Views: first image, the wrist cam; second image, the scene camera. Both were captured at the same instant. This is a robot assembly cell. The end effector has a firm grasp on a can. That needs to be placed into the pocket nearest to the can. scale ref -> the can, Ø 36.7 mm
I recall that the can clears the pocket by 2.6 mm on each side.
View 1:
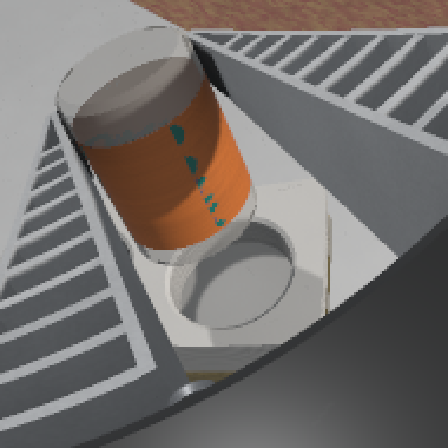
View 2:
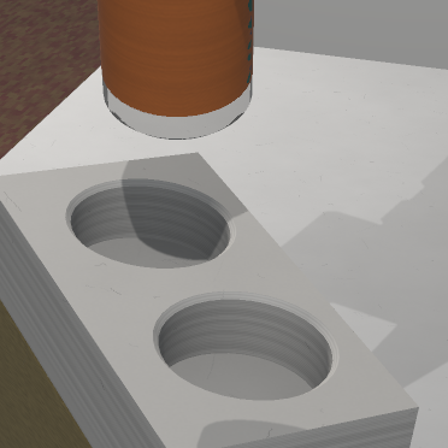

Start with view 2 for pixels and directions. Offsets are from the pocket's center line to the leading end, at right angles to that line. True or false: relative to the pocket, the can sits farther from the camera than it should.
False
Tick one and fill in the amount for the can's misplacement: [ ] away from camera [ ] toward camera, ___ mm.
Toward camera, 1.6 mm
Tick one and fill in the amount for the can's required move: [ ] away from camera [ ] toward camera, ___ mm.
Away from camera, 1.6 mm
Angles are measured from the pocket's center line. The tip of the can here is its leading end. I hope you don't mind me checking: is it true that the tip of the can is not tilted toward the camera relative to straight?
Yes
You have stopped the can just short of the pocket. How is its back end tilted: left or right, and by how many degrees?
Left, 6°
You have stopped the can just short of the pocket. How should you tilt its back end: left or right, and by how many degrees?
Right, 6°
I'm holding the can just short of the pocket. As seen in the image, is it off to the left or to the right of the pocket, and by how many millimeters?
To the right, 3.2 mm
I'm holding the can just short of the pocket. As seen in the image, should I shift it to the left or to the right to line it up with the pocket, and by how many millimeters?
To the left, 3.2 mm
